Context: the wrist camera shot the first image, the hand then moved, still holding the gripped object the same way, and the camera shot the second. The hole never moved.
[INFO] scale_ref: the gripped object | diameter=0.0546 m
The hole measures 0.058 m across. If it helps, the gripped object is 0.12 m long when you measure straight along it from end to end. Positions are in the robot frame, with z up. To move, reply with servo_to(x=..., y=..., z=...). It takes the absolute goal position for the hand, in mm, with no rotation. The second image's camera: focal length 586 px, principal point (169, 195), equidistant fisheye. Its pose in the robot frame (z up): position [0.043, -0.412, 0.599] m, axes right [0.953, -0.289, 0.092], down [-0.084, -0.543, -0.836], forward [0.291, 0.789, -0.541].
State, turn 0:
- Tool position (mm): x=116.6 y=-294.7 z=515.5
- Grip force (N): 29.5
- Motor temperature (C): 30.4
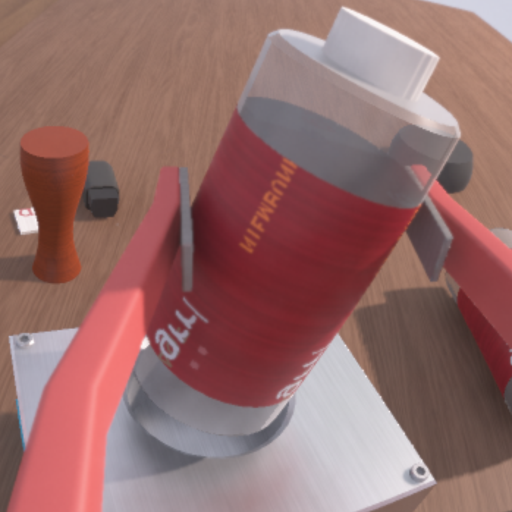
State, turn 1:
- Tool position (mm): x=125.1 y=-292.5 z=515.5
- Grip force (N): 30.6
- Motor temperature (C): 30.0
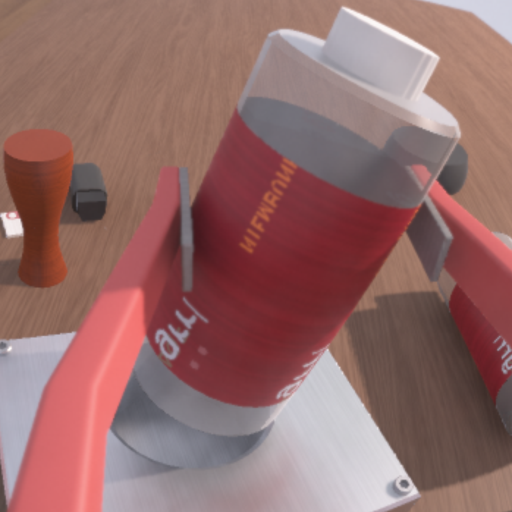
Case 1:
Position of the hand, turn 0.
x=116.6 y=-294.7 z=515.5
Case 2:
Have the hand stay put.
servo_to(x=125.1, y=-292.5, z=515.5)
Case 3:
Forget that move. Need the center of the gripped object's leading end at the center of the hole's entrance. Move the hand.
servo_to(x=121.2, y=-290.8, z=503.6)
